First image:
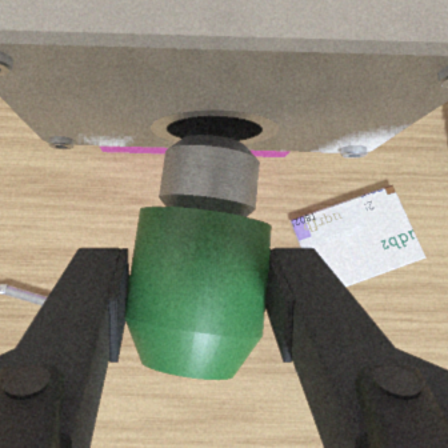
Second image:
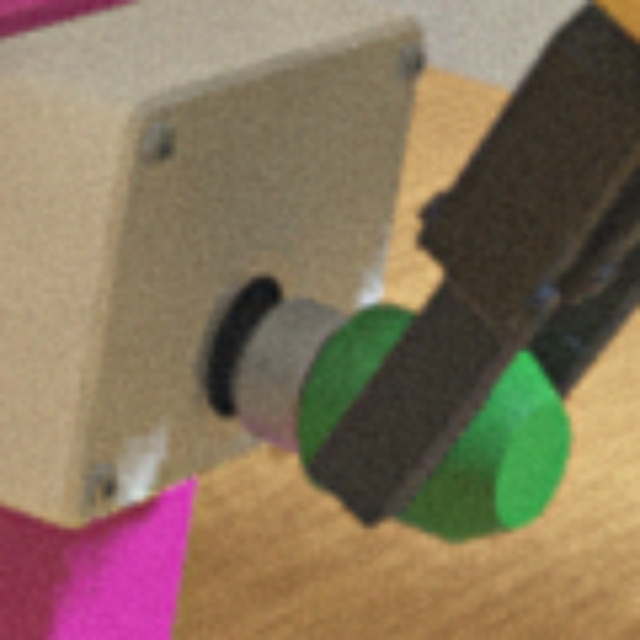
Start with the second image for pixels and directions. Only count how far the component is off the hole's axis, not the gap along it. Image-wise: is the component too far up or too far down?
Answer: Too far down

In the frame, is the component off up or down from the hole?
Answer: down

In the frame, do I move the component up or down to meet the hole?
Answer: up

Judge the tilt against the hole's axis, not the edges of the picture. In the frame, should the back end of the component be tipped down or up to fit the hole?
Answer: up

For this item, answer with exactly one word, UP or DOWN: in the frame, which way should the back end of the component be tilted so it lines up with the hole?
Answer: UP

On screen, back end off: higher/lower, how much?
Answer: Lower, 2°

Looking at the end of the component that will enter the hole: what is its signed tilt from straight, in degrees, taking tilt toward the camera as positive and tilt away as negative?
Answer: -5°
